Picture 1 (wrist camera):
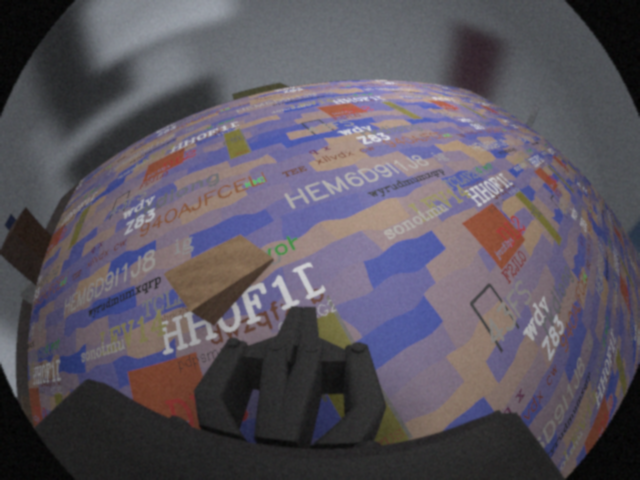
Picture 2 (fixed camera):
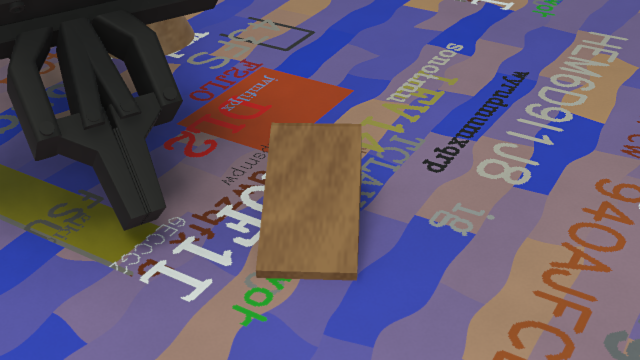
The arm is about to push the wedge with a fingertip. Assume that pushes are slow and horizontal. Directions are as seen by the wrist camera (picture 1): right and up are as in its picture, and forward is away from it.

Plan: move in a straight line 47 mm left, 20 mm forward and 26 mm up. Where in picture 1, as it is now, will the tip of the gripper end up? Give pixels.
[228, 263]

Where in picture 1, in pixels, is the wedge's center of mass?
[214, 279]

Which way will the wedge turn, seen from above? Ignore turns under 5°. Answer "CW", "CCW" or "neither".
CCW
